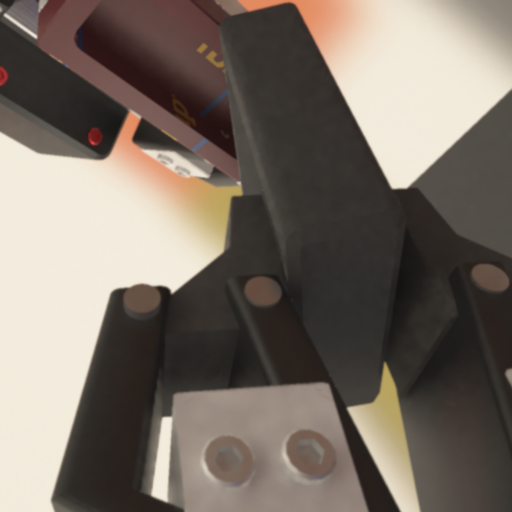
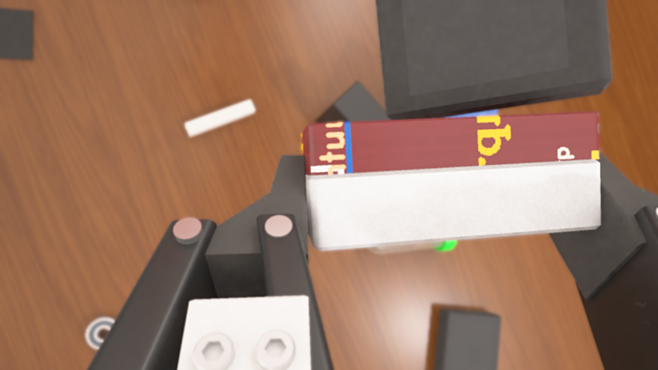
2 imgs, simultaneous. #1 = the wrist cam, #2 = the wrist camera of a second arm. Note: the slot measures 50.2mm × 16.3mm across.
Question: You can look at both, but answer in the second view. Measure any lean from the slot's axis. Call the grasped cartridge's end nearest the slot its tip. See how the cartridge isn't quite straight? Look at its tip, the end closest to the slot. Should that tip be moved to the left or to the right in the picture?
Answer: Left

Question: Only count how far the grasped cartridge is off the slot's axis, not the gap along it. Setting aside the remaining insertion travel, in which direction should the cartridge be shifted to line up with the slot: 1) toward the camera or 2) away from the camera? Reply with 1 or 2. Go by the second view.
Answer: 1

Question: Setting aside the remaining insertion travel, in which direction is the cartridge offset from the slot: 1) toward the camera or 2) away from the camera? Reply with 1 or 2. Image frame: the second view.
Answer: 2

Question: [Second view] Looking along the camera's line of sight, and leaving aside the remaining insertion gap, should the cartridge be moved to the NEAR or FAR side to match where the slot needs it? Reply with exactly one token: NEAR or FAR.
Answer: NEAR

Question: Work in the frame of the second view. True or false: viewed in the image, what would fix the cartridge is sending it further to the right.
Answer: False

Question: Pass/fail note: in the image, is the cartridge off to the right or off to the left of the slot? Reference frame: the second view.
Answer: Off to the right
